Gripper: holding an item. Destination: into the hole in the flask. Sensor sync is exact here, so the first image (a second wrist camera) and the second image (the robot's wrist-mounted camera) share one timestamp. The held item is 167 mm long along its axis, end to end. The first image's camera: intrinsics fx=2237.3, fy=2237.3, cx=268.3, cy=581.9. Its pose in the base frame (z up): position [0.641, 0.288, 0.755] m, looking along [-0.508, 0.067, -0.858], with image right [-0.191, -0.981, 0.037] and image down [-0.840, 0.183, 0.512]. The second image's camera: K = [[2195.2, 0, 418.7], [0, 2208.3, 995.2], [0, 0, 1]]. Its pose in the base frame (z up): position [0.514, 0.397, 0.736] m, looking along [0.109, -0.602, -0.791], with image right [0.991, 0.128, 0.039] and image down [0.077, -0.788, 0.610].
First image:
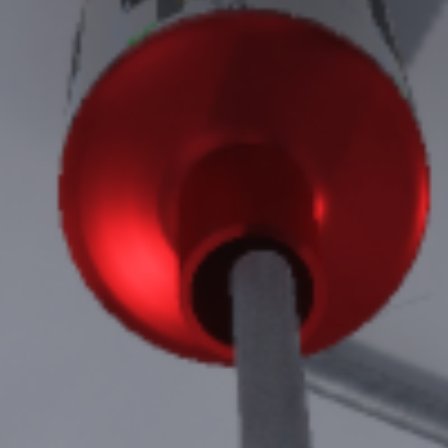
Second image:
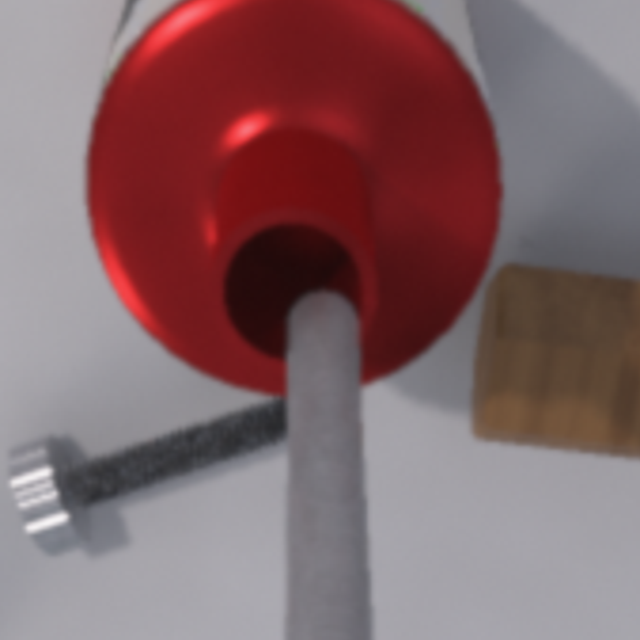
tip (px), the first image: (261, 278)
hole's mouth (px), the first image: (252, 293)
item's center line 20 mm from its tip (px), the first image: (267, 342)
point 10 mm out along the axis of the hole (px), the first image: (254, 324)
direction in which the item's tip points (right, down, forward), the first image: [-0.04, -0.51, 0.86]
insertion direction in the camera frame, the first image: [-0.04, -0.51, 0.86]
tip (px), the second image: (323, 326)
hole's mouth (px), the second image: (293, 293)
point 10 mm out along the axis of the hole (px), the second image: (292, 324)
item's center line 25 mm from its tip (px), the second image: (324, 411)
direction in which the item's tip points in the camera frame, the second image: [-0.04, -0.61, 0.79]
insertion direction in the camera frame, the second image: [-0.04, -0.61, 0.79]
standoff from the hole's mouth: 4.4 mm
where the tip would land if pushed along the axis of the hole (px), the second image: (323, 312)
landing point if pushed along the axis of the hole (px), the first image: (260, 265)
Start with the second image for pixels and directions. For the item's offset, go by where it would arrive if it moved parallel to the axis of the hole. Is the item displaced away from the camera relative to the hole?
Yes
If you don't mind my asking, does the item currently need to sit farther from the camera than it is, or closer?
closer
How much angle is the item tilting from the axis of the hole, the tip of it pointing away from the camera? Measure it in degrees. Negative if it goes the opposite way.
0.0
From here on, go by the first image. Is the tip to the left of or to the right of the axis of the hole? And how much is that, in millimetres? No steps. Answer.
1.4 mm right
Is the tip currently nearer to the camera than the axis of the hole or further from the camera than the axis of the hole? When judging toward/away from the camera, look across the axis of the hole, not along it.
nearer
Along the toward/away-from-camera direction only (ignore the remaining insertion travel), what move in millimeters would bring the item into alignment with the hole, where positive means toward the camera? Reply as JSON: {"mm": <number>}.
{"mm": -4.0}
